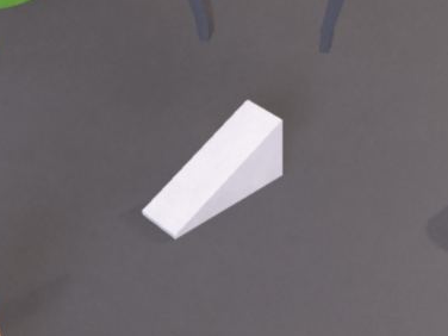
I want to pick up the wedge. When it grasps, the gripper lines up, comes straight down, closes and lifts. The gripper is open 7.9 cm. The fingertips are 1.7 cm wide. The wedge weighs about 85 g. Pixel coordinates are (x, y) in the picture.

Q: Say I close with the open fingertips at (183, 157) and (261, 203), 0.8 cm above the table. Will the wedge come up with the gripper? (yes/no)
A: yes
